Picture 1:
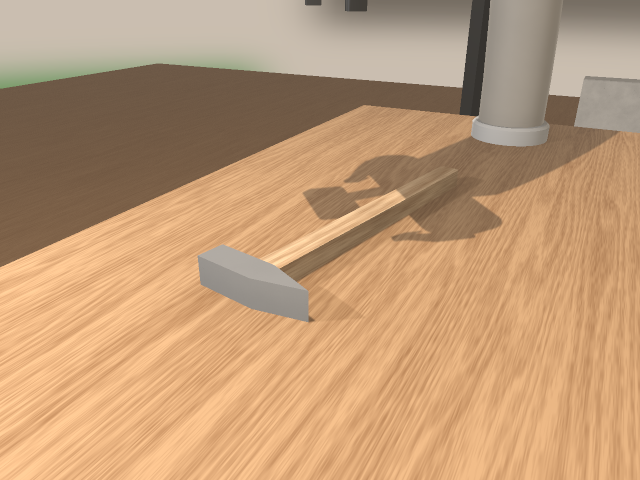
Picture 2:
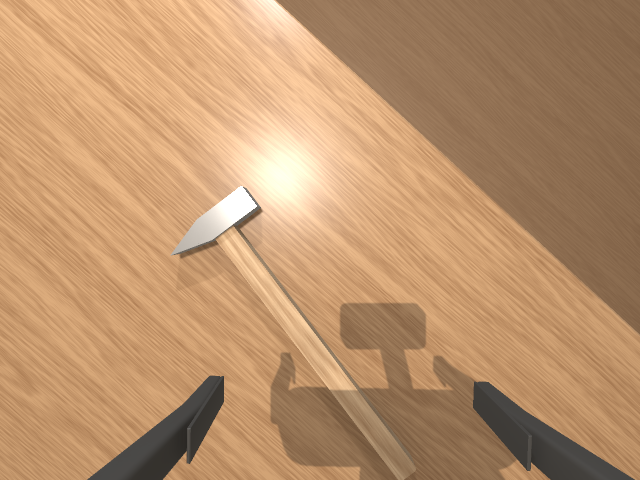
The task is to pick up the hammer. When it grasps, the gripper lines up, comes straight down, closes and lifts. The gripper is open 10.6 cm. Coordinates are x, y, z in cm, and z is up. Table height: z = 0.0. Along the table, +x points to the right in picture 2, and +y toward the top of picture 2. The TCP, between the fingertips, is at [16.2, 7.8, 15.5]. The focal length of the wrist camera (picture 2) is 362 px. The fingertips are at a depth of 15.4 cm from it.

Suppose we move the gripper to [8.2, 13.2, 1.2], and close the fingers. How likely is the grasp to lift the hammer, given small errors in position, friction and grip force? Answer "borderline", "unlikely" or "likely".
borderline

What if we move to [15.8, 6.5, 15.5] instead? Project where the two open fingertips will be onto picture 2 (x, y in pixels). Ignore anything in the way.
[215, 418] and [464, 424]
